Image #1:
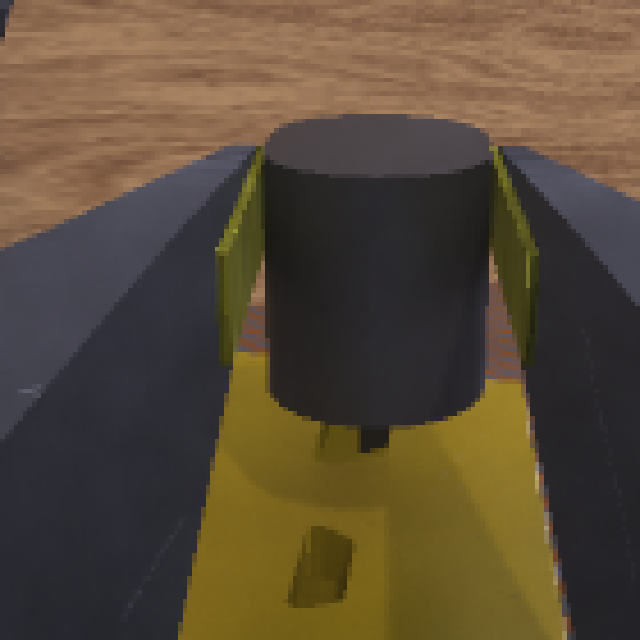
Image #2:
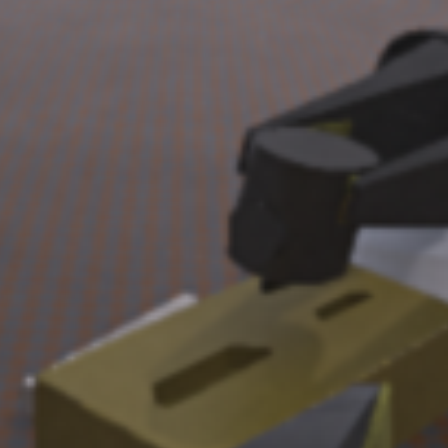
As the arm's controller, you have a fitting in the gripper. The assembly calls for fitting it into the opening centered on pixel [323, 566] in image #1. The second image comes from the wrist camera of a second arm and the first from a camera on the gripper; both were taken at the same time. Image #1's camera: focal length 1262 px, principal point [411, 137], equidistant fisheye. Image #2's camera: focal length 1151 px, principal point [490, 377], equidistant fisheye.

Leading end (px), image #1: [376, 420]
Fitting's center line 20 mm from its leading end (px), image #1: [377, 266]
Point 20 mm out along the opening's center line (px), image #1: [339, 396]
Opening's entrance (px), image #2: [341, 304]
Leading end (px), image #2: [282, 284]
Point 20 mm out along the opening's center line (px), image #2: [349, 232]
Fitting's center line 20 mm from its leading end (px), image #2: [301, 207]
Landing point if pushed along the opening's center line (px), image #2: [278, 324]
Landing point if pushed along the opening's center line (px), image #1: [368, 499]

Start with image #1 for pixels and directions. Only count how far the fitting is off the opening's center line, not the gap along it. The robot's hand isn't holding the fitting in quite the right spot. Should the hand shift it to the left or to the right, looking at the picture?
It should shift it to the left.

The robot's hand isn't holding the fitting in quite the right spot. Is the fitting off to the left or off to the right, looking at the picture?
It's off to the right.

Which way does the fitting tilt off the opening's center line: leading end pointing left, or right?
Right

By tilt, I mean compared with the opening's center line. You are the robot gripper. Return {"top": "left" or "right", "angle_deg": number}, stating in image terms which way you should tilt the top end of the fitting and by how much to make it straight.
{"top": "right", "angle_deg": 5}

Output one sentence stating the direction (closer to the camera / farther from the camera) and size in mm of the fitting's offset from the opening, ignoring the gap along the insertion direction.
The fitting is 20.5 mm farther from the camera.

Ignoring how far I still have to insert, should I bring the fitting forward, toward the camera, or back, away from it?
I should bring it forward.

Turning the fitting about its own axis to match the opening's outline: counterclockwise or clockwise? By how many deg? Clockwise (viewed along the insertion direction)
1° clockwise

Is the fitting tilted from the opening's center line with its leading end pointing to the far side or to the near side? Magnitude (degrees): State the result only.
7° to the far side

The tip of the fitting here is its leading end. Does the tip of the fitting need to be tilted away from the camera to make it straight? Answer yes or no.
no

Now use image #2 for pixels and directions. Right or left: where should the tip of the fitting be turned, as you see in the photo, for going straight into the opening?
right

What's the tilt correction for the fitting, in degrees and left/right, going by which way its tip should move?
8° right
